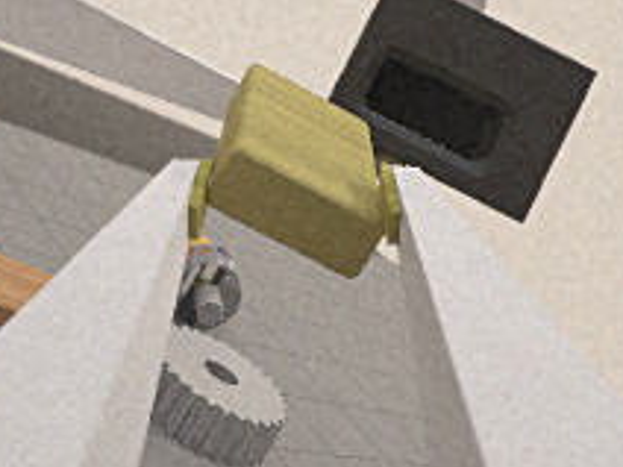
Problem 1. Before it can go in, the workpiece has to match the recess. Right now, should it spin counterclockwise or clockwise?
counterclockwise
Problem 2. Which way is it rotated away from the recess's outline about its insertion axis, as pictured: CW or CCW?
CW
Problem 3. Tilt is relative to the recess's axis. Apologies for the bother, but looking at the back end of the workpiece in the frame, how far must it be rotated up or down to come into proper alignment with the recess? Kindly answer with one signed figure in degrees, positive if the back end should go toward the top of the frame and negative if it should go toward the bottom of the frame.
+16°
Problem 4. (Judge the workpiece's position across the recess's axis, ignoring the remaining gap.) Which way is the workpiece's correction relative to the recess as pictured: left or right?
Right
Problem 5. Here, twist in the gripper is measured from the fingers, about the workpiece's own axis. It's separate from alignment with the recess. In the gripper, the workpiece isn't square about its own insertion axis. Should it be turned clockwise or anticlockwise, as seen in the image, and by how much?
anticlockwise, 28°
